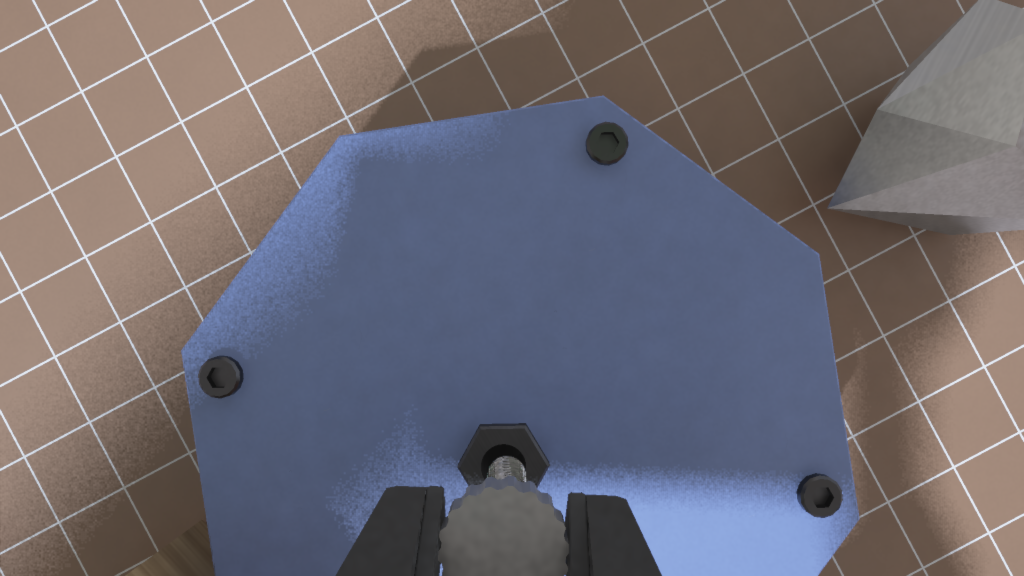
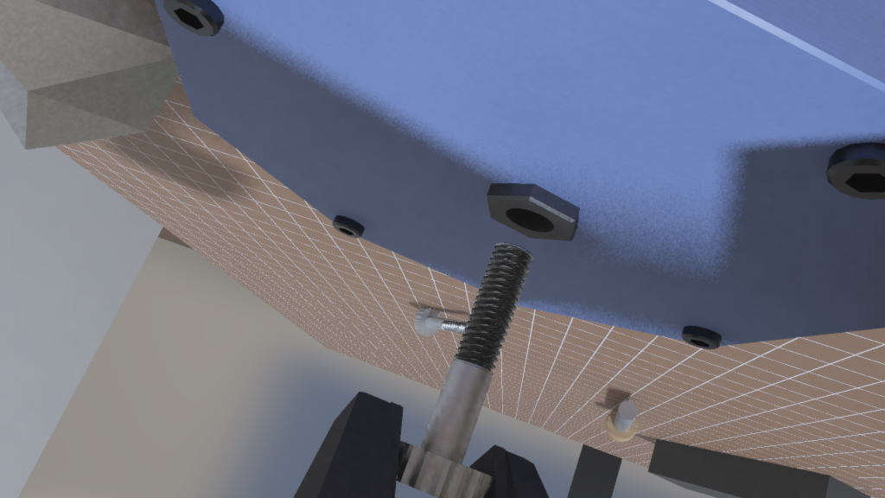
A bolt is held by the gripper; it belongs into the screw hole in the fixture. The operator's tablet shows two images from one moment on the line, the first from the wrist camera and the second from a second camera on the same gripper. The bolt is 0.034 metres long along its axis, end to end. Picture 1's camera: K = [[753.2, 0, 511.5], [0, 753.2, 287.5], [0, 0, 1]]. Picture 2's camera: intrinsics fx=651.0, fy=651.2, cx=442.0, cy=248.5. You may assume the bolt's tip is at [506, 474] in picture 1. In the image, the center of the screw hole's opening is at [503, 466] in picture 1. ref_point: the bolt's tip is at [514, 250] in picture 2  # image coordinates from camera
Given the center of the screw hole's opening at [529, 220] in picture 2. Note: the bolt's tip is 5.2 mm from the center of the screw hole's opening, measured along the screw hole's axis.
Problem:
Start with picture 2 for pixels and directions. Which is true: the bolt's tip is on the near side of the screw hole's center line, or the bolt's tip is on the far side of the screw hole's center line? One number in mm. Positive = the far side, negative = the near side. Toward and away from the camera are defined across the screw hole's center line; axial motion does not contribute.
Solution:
-0.2
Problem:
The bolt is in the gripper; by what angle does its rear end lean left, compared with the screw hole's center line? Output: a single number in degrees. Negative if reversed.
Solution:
0
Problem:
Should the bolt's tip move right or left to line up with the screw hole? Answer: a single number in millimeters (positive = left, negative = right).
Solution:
-0.6
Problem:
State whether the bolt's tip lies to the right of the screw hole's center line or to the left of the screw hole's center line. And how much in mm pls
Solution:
0.6 mm left
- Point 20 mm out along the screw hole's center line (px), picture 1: [501, 501]
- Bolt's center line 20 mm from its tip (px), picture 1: [505, 513]
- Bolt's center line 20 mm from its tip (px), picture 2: [466, 384]
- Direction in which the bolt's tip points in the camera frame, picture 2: [0.35, -0.89, 0.28]
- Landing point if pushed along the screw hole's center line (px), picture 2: [526, 218]
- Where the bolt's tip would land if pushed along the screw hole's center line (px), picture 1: [507, 466]
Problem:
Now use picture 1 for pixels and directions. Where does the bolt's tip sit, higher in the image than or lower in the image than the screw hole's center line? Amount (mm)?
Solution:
0.0 mm
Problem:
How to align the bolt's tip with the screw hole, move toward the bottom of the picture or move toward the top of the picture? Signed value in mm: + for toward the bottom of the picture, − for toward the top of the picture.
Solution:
0.0
